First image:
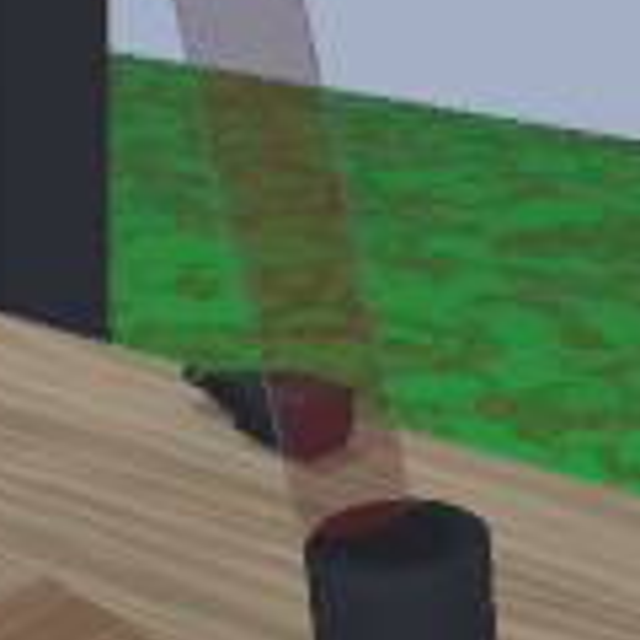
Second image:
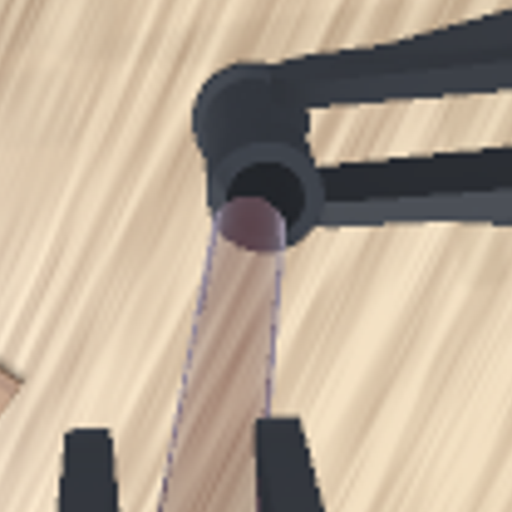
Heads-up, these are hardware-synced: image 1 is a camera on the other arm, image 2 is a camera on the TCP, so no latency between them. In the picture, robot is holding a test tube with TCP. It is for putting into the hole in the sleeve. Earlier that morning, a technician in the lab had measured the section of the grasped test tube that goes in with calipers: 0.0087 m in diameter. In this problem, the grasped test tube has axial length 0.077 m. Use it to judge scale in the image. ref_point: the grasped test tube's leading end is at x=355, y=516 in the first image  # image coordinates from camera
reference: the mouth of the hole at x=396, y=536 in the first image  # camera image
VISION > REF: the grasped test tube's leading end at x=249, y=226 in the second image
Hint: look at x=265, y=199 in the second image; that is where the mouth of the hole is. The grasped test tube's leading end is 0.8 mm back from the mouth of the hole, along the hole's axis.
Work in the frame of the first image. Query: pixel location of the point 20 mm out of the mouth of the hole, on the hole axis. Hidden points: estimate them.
x=373, y=271
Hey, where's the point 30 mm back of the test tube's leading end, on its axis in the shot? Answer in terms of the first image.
x=263, y=112
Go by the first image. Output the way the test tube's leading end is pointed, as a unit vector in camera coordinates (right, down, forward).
[0.23, 0.93, 0.30]
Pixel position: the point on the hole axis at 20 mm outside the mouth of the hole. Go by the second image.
x=276, y=255
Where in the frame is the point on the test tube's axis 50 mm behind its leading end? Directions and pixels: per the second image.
x=214, y=478
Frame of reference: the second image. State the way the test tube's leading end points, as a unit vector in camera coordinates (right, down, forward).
[0.16, -0.43, 0.89]
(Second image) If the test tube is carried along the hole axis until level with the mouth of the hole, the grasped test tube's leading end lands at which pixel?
x=248, y=224
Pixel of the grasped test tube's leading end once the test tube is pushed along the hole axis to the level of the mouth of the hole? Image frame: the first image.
x=356, y=526
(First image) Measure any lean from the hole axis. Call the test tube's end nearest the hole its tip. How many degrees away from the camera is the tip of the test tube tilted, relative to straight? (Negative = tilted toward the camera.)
-7°
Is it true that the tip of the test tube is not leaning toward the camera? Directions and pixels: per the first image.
No
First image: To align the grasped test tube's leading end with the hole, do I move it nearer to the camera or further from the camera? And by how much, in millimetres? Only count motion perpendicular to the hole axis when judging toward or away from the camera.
Nearer, 2 mm
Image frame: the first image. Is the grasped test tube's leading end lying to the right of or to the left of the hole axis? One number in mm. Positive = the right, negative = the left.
-3
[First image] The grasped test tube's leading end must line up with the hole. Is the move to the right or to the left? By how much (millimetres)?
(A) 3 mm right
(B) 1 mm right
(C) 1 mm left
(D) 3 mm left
A
